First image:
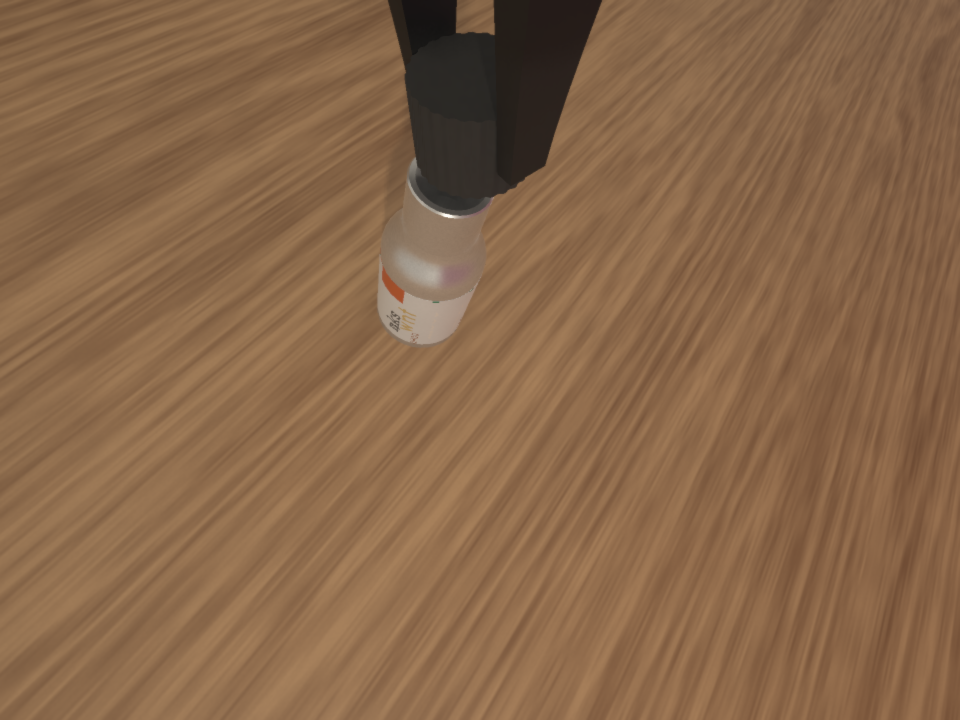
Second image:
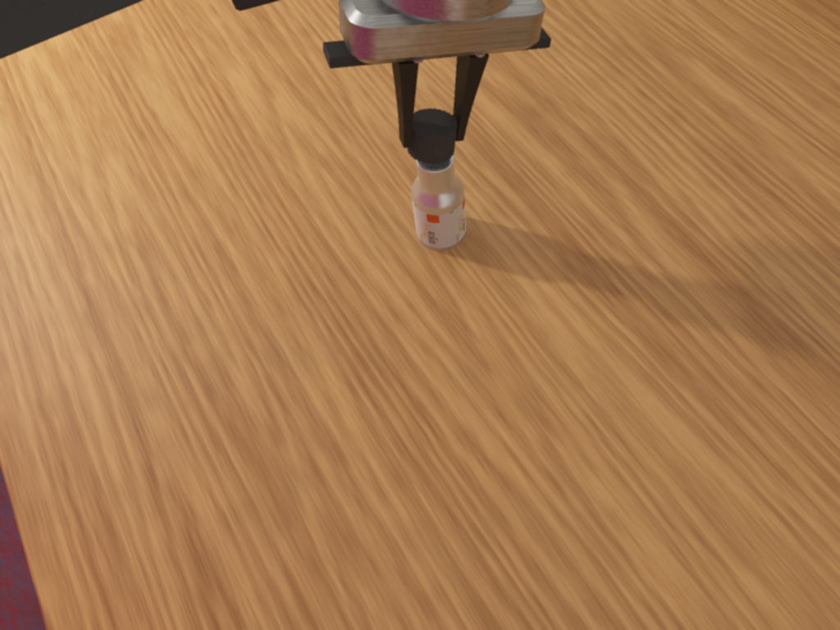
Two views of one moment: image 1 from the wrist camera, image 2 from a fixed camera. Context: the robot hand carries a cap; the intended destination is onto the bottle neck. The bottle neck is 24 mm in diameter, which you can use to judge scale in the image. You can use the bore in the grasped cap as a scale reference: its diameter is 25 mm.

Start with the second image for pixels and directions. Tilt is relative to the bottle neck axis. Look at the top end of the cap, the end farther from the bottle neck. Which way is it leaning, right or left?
Right
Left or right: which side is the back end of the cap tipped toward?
Right
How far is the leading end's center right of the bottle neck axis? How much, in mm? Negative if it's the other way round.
-2
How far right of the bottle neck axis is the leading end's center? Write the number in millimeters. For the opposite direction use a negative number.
-2
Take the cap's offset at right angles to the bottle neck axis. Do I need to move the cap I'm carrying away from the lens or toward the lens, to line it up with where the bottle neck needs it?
I need to move it away from the lens.
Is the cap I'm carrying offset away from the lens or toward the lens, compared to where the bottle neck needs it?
It's offset toward the lens.
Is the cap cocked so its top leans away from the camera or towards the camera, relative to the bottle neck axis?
Away
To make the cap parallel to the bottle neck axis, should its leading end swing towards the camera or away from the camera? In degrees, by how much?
Away, 11 degrees
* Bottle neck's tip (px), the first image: [452, 180]
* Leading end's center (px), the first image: [474, 154]
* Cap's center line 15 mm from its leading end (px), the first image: [474, 96]
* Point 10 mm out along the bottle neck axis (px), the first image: [459, 150]
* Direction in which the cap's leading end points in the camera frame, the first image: [-0.02, 0.41, 0.91]
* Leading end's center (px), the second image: [430, 149]
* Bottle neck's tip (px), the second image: [435, 157]
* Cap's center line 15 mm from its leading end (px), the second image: [432, 128]
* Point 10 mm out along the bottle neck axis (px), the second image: [434, 146]
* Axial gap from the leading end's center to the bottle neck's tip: 11 mm
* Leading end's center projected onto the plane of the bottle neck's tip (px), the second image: [431, 161]
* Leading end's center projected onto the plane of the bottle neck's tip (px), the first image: [465, 185]
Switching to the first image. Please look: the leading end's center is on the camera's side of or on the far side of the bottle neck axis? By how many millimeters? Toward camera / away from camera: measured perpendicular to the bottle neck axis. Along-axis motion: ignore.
0 mm
